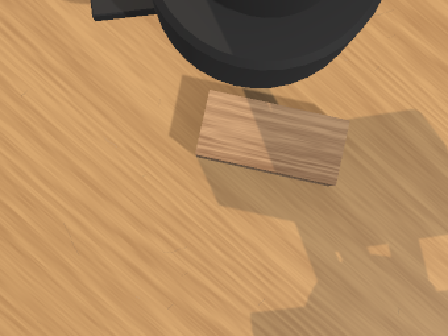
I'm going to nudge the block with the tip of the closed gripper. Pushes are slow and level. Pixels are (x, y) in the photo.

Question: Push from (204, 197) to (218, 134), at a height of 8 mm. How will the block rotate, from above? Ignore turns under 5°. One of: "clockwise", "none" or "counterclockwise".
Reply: clockwise
